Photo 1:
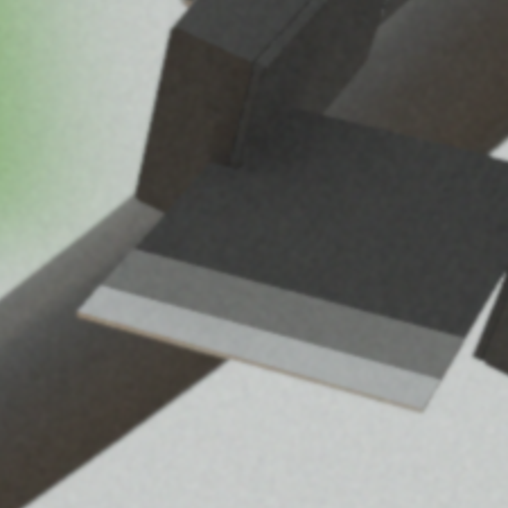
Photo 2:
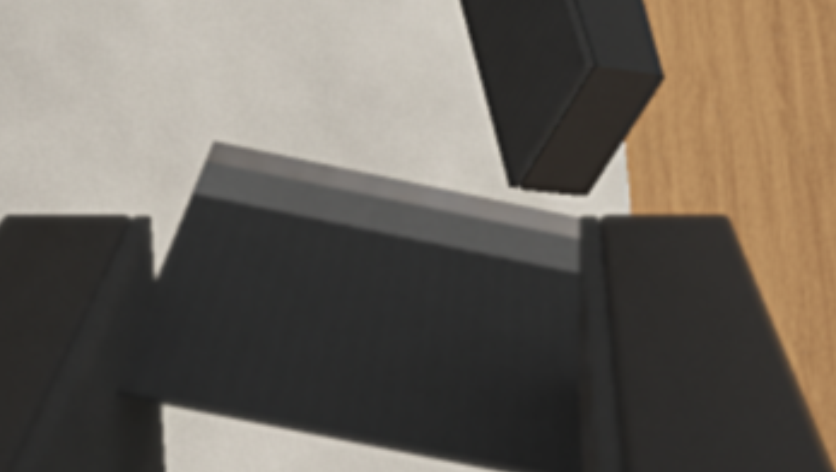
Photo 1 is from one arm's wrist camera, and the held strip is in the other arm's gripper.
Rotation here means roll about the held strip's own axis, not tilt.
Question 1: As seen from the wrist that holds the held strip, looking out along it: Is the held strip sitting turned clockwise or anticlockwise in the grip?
clockwise
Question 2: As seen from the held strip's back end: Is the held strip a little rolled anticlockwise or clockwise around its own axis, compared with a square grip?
clockwise
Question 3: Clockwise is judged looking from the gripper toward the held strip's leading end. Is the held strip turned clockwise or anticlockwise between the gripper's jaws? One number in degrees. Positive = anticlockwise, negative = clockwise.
-12.7
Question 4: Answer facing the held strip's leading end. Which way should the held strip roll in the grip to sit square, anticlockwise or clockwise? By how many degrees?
12.7° clockwise
